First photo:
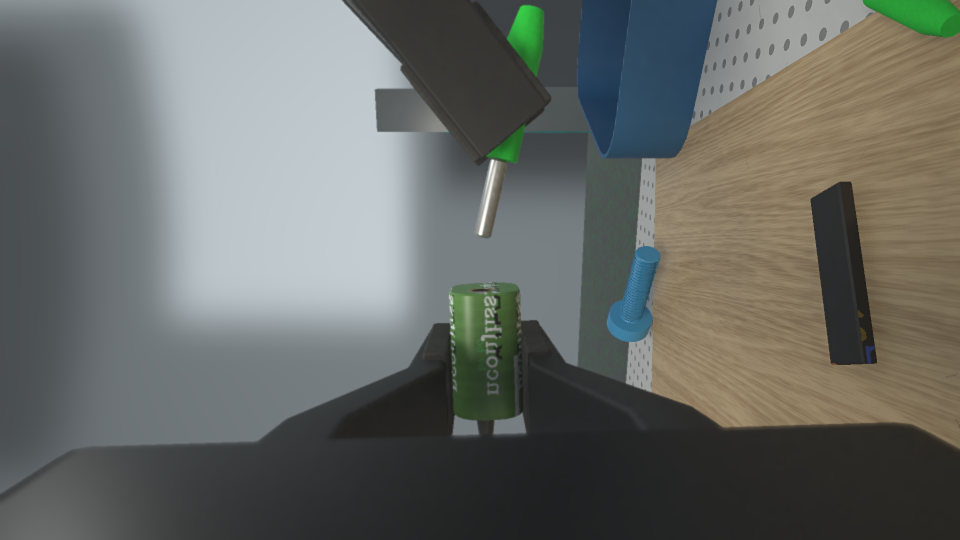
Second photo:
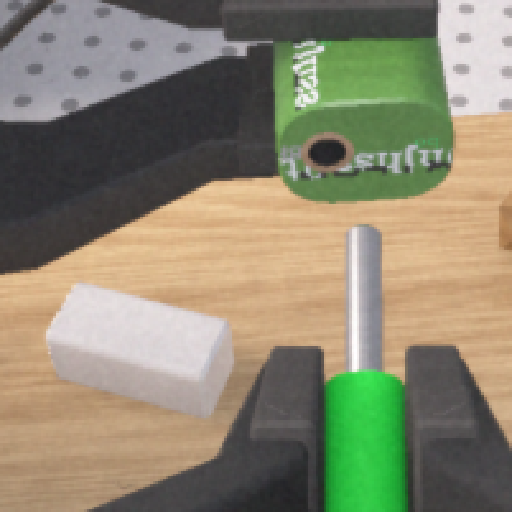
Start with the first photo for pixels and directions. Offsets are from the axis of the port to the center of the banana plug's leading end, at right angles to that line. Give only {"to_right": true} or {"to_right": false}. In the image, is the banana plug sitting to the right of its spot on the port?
{"to_right": true}

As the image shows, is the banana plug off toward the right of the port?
Yes

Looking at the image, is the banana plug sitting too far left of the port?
No

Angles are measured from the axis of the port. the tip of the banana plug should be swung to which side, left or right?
right

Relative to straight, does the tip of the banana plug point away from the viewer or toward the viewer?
away

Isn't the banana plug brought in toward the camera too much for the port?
No
